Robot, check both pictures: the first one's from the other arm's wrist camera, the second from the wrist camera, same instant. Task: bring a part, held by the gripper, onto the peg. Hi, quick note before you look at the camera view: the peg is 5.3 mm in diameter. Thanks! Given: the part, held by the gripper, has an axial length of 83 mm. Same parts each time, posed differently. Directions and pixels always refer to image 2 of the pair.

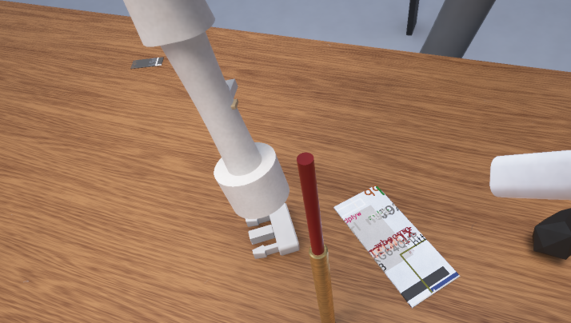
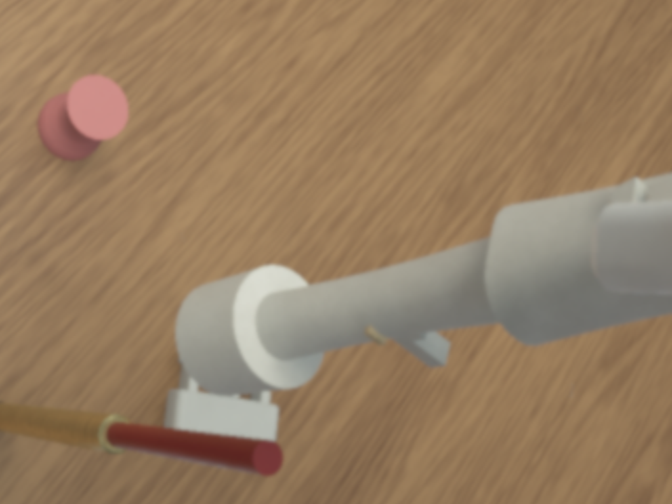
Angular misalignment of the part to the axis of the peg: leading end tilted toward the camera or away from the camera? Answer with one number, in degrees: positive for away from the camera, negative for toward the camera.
-9

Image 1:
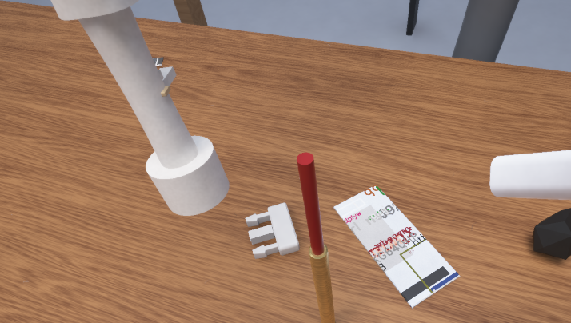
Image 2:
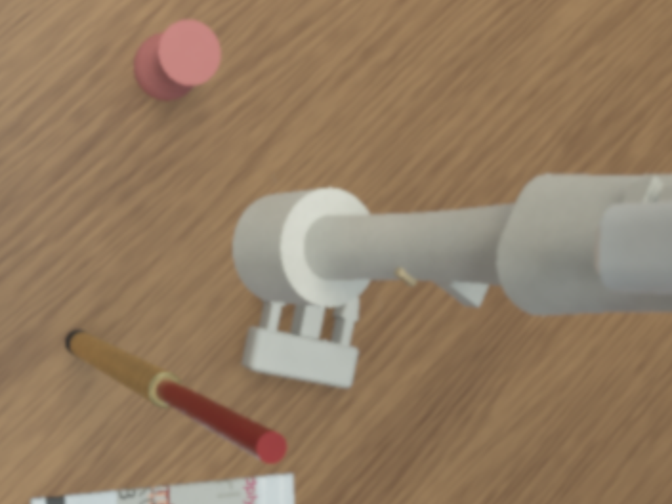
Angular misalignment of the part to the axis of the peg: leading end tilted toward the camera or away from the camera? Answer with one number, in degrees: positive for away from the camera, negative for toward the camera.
-8
